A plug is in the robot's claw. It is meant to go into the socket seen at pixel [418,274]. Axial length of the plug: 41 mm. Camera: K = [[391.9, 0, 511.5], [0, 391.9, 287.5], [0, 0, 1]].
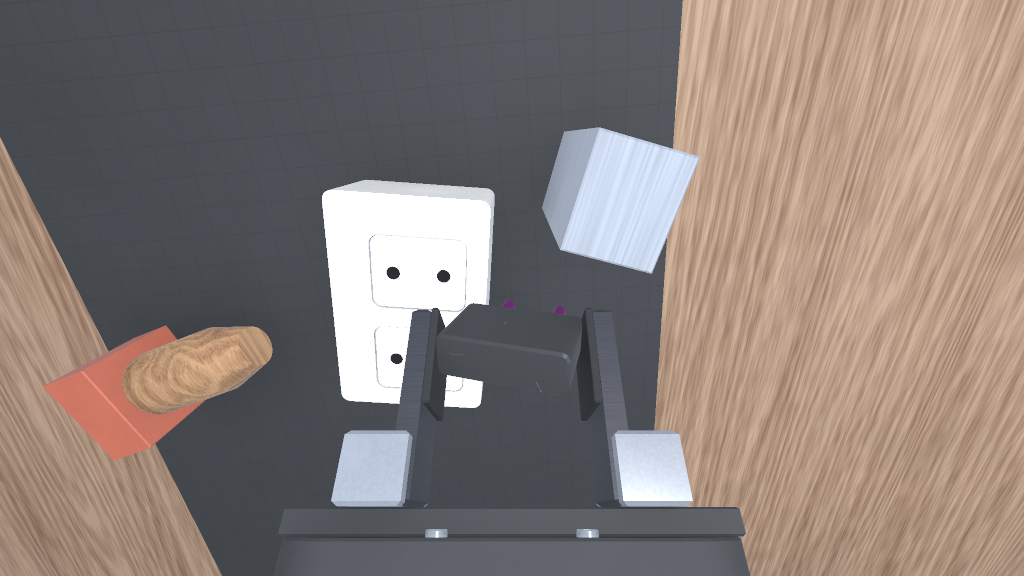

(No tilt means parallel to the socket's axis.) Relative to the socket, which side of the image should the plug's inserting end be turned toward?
Left
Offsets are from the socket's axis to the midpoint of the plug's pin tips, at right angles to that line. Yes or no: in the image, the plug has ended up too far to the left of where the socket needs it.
No
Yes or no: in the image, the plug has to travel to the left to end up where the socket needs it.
Yes
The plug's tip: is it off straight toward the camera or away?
Toward, by 5°.
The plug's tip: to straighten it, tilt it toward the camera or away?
Away, by 5°.
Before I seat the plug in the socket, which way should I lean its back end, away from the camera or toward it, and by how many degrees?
Toward the camera, by 5 degrees.
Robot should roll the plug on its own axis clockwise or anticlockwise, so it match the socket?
clockwise
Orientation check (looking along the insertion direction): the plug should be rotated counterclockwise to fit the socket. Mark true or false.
False
